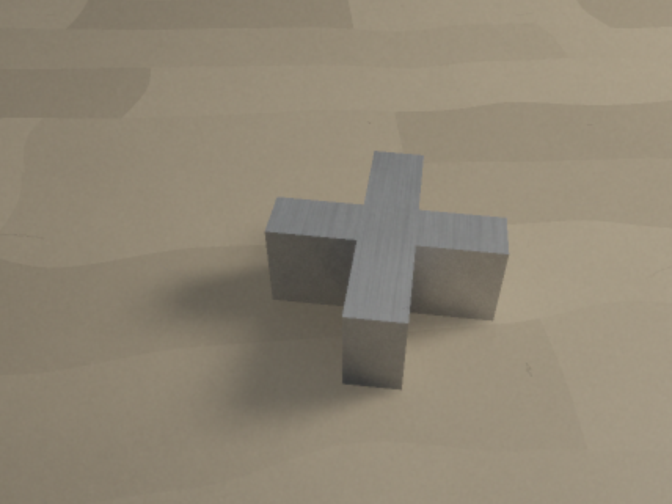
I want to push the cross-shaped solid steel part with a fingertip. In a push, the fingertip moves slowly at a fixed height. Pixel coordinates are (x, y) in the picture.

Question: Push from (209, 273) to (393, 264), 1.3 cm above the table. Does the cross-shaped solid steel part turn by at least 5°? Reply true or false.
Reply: false
